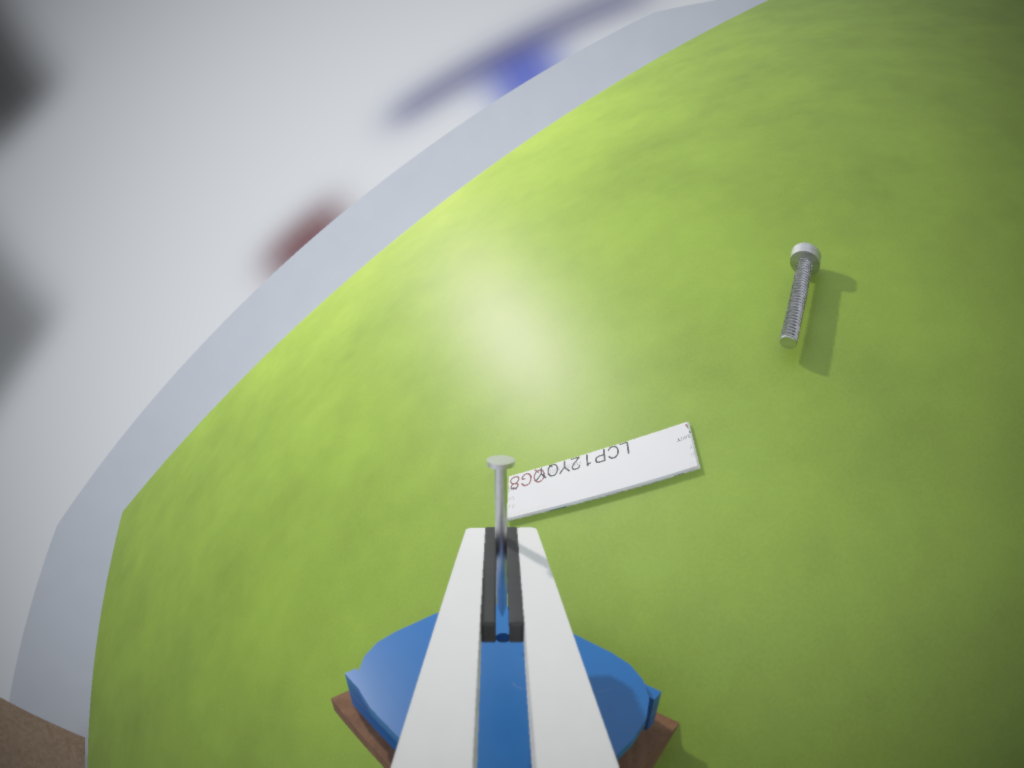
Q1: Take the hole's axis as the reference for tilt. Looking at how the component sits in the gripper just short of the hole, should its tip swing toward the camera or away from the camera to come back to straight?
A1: Its tip should swing 2° toward the camera.

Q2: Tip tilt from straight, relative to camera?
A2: 2° away from the camera.

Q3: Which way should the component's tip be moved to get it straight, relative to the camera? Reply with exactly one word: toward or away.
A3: toward
